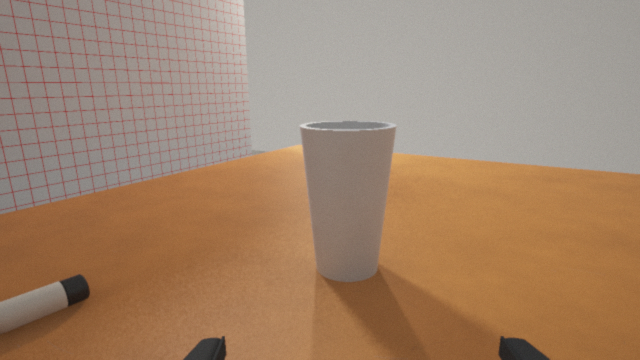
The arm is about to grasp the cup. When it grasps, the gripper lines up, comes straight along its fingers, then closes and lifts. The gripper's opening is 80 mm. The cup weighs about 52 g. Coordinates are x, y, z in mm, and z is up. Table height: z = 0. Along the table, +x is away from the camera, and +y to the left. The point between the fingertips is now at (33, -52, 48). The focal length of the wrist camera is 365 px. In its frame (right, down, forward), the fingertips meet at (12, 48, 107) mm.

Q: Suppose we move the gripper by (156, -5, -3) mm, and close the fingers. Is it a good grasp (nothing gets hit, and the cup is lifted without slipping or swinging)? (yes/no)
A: yes

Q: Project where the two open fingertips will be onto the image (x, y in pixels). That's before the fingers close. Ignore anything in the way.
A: (288, 198) and (401, 197)

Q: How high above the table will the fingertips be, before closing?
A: 45 mm

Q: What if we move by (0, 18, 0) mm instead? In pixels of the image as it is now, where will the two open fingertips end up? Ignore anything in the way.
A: (165, 345) and (438, 345)

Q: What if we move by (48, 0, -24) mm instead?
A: (257, 316) and (440, 316)

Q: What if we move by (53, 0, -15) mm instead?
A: (257, 293) and (437, 292)

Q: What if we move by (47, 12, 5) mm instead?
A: (224, 258) and (416, 258)
